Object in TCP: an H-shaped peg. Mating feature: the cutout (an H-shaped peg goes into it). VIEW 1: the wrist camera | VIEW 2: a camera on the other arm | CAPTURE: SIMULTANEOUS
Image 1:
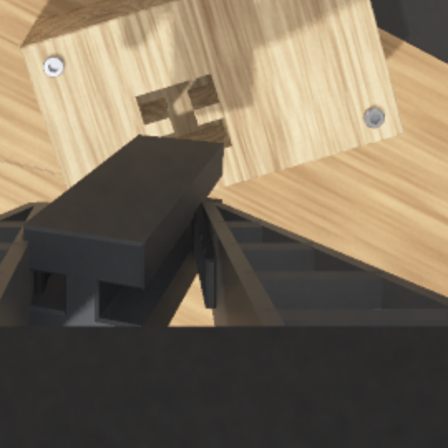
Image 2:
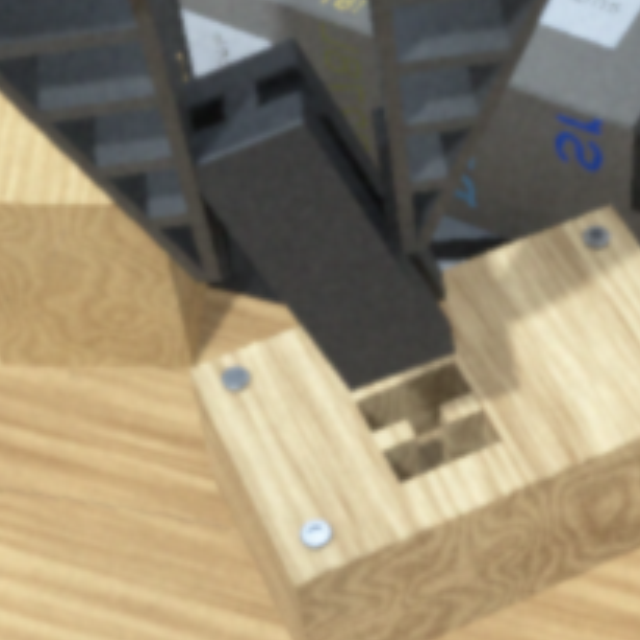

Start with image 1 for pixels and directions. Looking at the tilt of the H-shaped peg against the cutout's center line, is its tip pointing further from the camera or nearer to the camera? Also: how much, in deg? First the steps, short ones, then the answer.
Tip at (180, 181)
30 mm back along its center line: (123, 247)
If it were straight, that would be at (200, 270)
The difference has a component of 33.6 px nearer to the camera
At about 7.04 px/mm, that's 33.6 / 7.04 = 4.8 mm
Its rear end leans asin(4.8 / 30) = 9° that way, so its tip points further from the camera
Final answer: further, 9°
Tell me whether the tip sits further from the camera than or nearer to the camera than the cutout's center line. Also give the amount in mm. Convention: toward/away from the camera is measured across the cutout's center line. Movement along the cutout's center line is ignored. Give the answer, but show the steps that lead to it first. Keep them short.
Image 1: tip at (180, 181), cutout at (184, 121)
Image 2: tip at (398, 332), cutout at (427, 421)
Let g be the gap along the axis, d the offset away from image 1's camera, and s the offset to the right in image 1
s ≈ -3.6 mm
In image 1 it looks 9.5 mm out along the axis: 0.32 g + 0.95 d + 0.03 s = 9.5
In image 2 it looks 12.0 mm out along the axis: 0.58 g - 0.77 d + 0.26 s = 12.0
Solving: g = 24.7 mm, d = 1.8 mm
Final answer: further, 1.8 mm
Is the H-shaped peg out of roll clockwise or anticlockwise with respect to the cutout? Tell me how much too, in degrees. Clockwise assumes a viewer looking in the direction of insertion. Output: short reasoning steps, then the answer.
Across its tip, its midline runs from (138, 176) to (223, 186)
Matched to the cutout, that would run from (140, 188) to (221, 173)
So it's rolled about 17° clockwise
Final answer: clockwise, 17°
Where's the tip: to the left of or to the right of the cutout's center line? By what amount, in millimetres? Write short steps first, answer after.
Tip at (180, 181), cutout at (184, 121)
Gap along the axis ≈ 24.6 mm
Pushed straight in, it lands at (169, 134)
Its miss has a component of 17.4 px to the left
Scale that way ≈ 4.89 px/mm
Offset = 17.4 / 4.89 = 3.6 mm
Final answer: left, 3.6 mm
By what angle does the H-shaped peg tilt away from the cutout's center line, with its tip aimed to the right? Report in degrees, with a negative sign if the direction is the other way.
+18
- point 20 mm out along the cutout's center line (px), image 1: (194, 156)
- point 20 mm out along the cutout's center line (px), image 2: (419, 335)
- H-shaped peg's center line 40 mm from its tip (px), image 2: (258, 130)
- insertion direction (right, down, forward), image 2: [-0.01, 0.60, 0.80]
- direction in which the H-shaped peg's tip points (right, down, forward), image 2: [0.34, 0.57, 0.75]
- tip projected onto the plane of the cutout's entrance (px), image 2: (409, 439)
